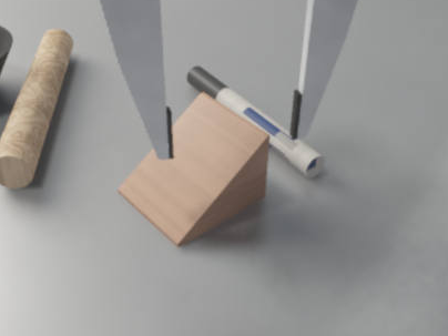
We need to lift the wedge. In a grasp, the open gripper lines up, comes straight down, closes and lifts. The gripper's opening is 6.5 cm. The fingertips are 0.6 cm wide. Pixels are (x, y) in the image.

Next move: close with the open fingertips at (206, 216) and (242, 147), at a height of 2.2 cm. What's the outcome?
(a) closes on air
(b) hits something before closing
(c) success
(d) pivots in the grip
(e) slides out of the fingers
e
